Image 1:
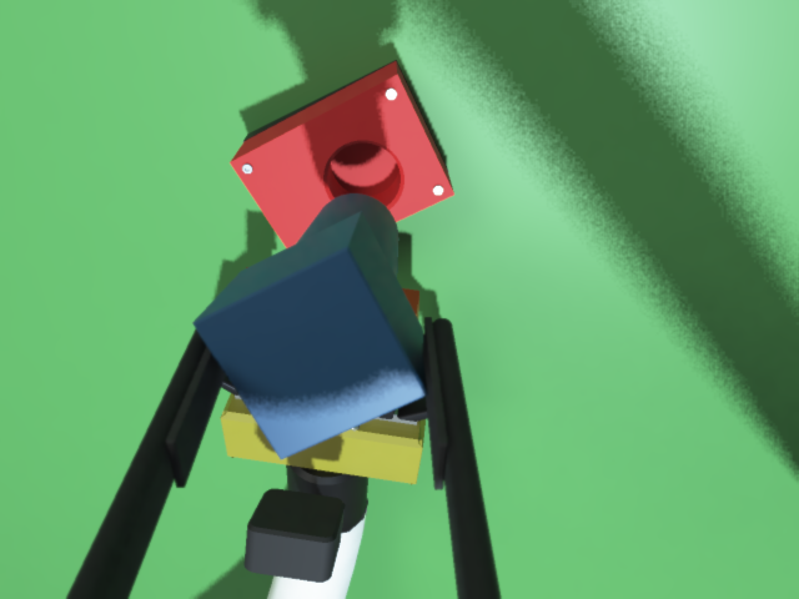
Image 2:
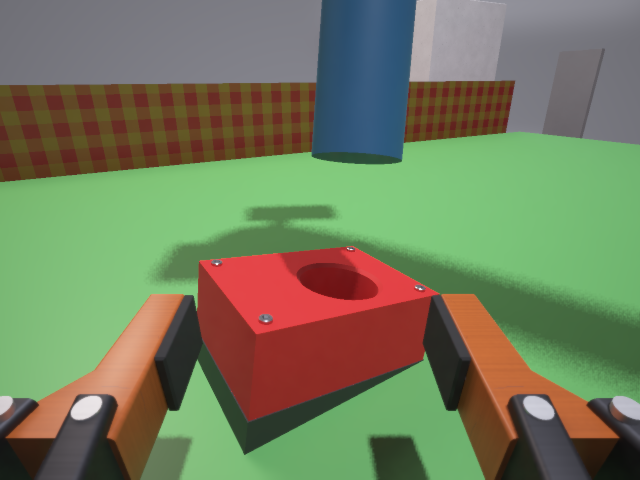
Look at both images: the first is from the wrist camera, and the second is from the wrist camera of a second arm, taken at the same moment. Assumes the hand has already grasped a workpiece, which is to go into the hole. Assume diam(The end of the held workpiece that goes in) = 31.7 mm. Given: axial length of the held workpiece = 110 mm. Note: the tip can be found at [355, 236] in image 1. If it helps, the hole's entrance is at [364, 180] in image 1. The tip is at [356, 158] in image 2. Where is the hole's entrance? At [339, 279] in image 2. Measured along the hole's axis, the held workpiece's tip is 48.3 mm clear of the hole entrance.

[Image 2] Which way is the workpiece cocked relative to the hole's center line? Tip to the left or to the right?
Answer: Right

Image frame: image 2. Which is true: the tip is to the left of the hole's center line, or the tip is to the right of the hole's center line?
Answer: Left

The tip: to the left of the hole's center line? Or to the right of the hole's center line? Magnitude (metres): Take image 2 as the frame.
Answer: Left, 0.001 m

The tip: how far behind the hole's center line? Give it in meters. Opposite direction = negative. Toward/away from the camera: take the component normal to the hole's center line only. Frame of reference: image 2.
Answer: -0.005

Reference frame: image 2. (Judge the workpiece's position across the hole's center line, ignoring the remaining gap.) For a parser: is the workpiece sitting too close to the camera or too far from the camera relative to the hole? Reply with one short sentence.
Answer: It is too close to the camera.

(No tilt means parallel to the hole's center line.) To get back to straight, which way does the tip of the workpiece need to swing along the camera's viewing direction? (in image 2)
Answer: Away from the camera
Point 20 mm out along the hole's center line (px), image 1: [362, 197]
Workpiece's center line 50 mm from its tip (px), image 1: [342, 274]
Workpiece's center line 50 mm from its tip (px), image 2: [367, 9]
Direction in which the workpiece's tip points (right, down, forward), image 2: [-0.07, 0.99, 0.09]
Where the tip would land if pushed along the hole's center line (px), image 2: [336, 283]
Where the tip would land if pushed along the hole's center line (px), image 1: [359, 189]

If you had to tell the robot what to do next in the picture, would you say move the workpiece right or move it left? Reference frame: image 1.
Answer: I'd say move it right.

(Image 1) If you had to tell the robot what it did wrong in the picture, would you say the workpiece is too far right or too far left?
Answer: I'd say it's too far left.
